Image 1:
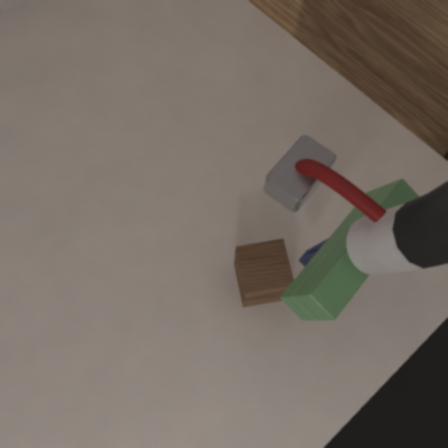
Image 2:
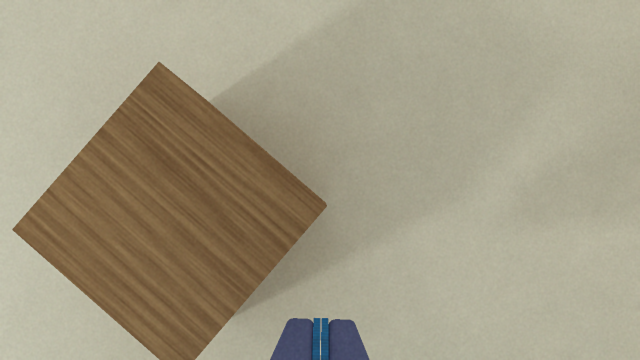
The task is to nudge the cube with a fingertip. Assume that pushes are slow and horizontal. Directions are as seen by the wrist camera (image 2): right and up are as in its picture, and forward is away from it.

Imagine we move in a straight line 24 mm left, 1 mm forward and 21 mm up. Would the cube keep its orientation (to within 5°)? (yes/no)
yes

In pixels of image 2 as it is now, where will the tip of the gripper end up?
(225, 257)
